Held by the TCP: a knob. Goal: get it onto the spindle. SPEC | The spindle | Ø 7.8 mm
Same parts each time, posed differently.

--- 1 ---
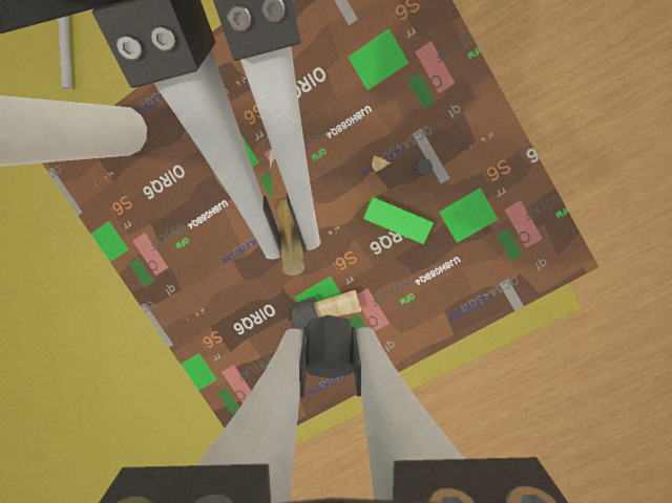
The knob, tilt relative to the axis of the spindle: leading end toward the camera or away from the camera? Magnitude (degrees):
8° toward

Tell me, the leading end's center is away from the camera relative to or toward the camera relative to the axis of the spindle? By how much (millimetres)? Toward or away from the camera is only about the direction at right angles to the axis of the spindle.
1.9 mm toward
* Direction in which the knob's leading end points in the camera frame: [-0.02, -0.79, 0.61]

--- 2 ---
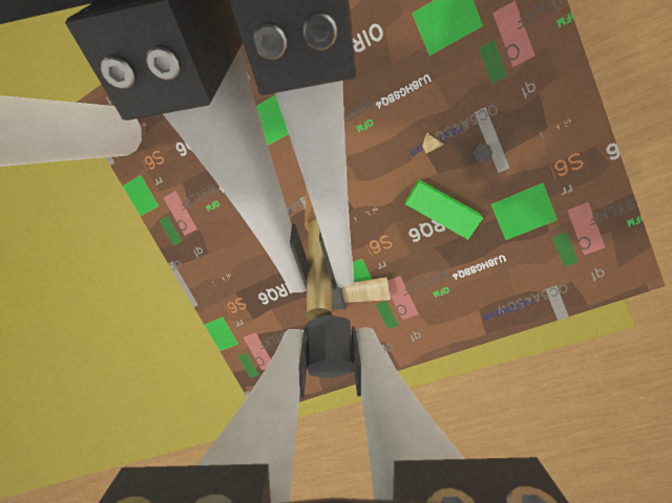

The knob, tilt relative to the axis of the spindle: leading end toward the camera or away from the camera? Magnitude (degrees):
0°

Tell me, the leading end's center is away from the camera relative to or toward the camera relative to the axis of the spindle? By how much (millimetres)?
2.1 mm away
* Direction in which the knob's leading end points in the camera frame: [-0.06, -0.79, 0.61]

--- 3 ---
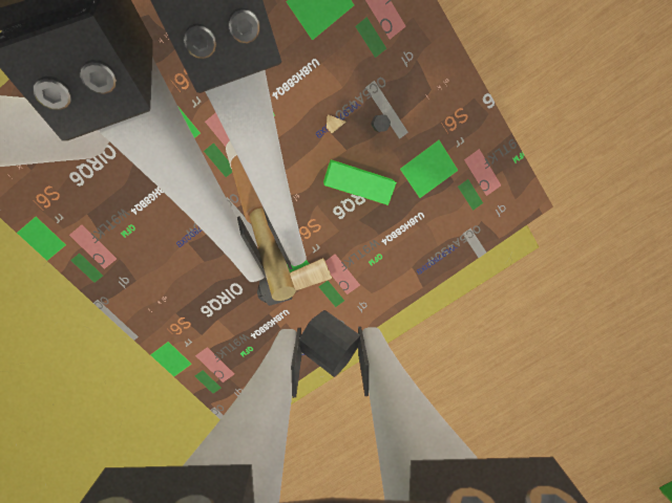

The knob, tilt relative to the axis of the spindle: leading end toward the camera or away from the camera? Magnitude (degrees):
5° toward

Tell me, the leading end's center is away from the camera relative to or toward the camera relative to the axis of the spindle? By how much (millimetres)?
0.6 mm toward
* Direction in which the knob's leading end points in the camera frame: [-0.79, -0.51, 0.34]

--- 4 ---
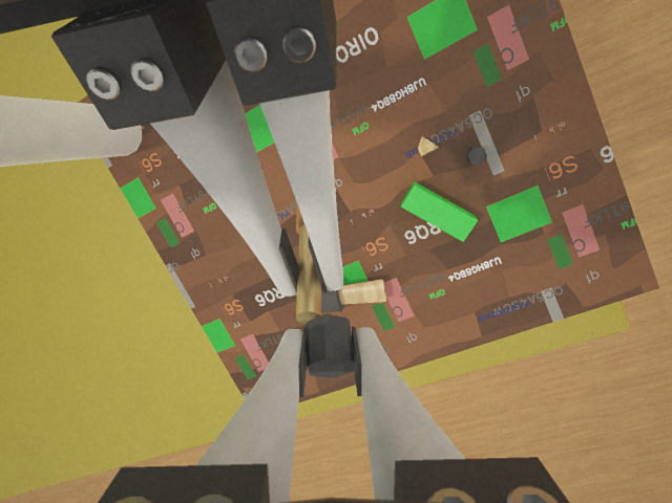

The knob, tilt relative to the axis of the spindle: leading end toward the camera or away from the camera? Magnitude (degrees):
1° away
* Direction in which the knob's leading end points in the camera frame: [-0.08, -0.77, 0.63]

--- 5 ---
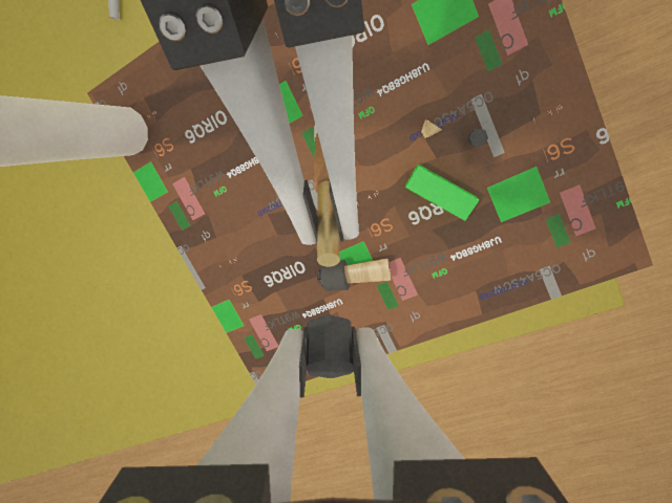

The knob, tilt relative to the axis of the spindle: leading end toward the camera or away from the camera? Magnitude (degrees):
0°

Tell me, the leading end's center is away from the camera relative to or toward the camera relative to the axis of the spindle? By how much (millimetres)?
0.0 mm
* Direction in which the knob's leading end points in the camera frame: [-0.02, -0.79, 0.61]

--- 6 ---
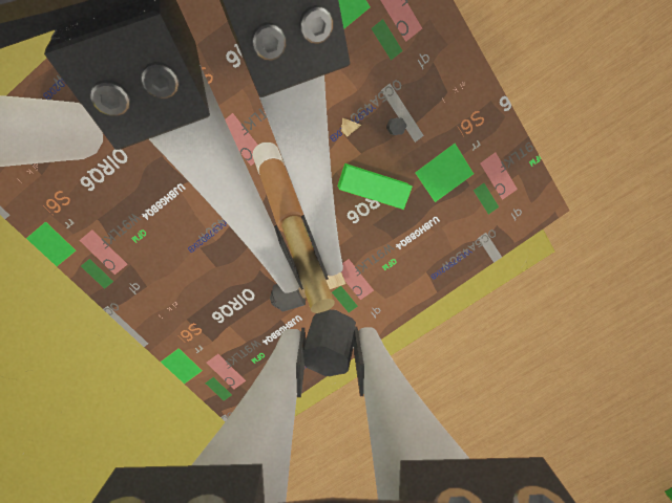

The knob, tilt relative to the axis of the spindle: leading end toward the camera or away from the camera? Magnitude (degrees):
19° away

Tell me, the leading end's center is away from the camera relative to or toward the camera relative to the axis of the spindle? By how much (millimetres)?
2.7 mm away
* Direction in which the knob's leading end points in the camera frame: [0.20, -0.64, 0.75]

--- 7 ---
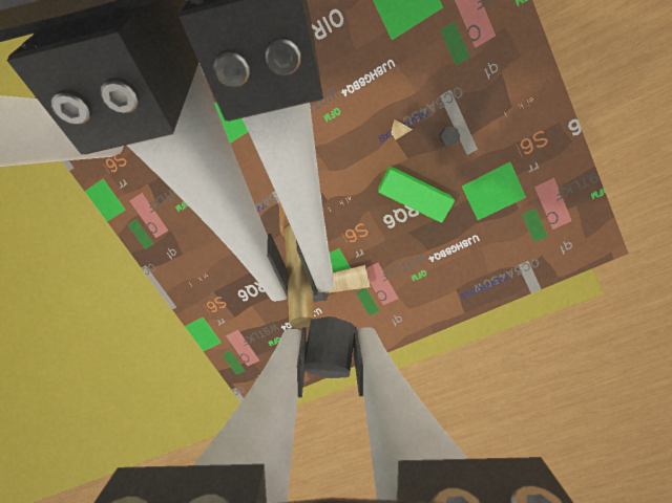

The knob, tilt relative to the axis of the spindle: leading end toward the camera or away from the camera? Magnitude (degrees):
1° toward

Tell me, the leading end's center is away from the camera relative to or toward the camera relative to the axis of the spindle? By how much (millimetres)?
0.3 mm away
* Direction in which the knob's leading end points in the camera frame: [0.13, -0.82, 0.56]

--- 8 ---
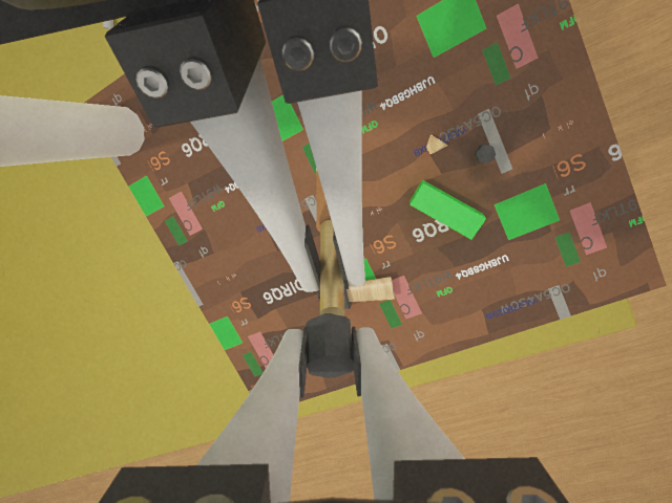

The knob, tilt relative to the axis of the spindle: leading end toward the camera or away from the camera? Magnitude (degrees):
4° away

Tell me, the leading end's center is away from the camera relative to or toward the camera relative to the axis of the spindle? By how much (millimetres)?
0.6 mm toward
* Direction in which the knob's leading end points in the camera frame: [-0.06, -0.75, 0.66]
